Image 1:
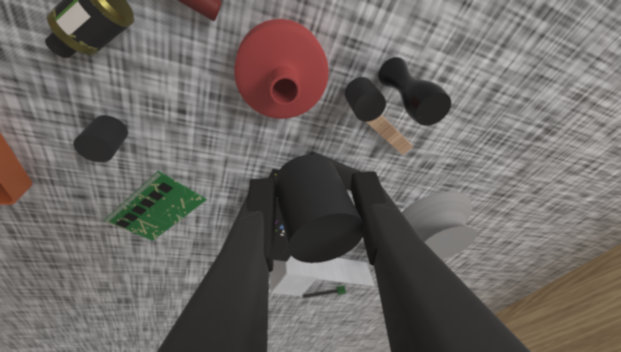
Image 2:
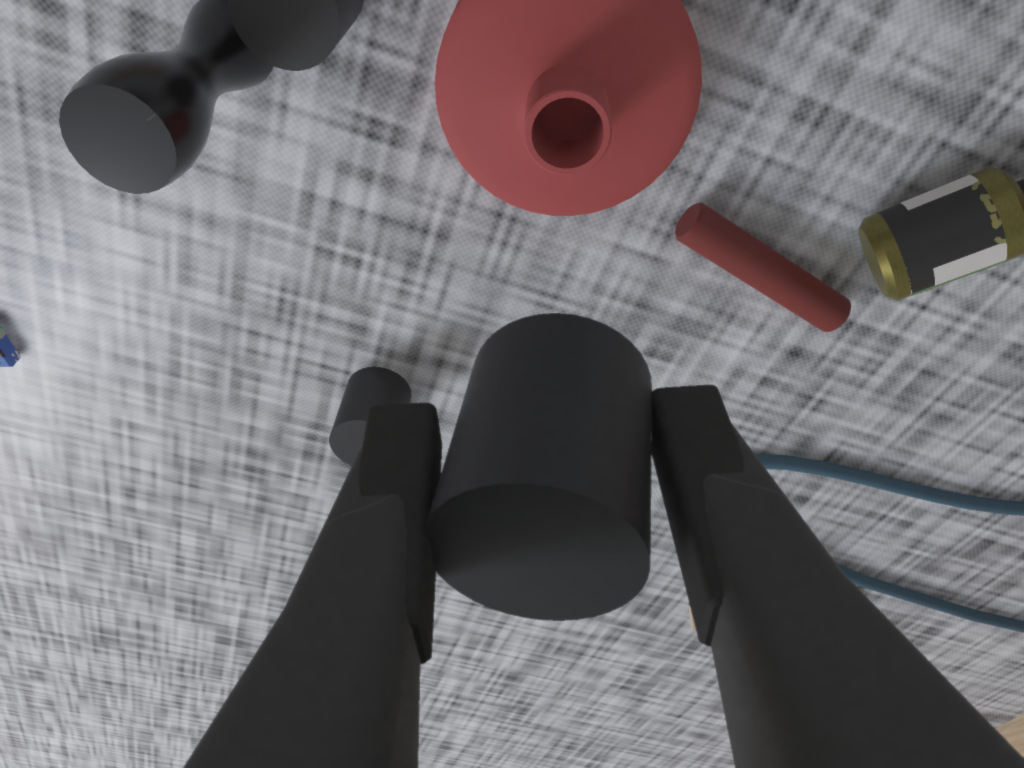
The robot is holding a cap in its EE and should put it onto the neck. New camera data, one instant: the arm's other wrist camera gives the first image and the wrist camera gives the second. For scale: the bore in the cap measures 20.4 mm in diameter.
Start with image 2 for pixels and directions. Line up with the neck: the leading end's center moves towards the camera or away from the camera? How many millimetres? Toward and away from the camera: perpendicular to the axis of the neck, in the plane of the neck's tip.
towards, 1 mm

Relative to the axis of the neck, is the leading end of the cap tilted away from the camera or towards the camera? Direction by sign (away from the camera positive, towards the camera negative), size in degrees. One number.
0
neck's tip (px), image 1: [285, 91]
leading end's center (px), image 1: [305, 179]
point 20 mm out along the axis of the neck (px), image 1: [287, 106]
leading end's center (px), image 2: [561, 384]
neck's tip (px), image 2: [567, 134]
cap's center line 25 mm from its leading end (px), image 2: [536, 544]
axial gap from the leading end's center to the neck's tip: 80 mm
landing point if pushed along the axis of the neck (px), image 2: [560, 137]
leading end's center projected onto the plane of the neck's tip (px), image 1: [287, 90]
